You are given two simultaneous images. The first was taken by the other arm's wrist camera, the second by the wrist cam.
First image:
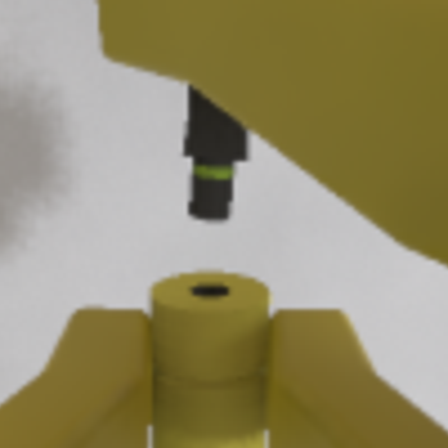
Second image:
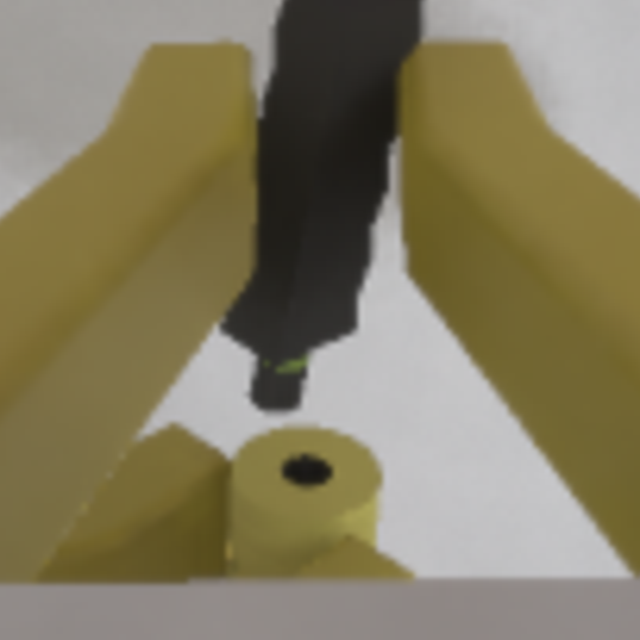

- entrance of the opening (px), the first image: x=209, y=290
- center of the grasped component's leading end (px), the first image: x=209, y=216
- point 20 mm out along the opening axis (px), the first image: x=210, y=129
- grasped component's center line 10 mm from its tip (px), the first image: x=216, y=130
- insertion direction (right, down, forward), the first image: [-0.01, 0.94, 0.35]
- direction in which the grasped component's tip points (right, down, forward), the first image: [-0.08, 0.96, 0.27]
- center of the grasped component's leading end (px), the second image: x=274, y=399
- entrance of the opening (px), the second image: x=306, y=470
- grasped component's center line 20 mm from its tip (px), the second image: x=311, y=215
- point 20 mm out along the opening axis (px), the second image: x=319, y=297
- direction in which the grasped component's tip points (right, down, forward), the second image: [-0.18, 0.89, 0.41]
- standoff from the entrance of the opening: 0.0109 m
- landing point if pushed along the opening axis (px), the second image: x=268, y=493
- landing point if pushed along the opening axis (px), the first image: x=208, y=305

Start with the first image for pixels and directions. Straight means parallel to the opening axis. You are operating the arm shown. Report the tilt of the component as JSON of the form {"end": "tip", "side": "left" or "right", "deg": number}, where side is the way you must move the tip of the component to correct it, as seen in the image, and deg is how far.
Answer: {"end": "tip", "side": "right", "deg": 4}

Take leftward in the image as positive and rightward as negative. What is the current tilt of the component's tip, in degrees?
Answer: 4°

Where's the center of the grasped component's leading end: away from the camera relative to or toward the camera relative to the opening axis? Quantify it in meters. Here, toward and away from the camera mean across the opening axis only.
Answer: 0.0052 m toward

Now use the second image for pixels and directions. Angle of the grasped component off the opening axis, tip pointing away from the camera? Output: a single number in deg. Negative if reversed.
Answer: -1

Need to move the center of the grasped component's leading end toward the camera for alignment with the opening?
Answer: no

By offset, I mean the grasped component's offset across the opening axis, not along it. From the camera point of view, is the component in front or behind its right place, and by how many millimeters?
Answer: In front, 3.9 mm
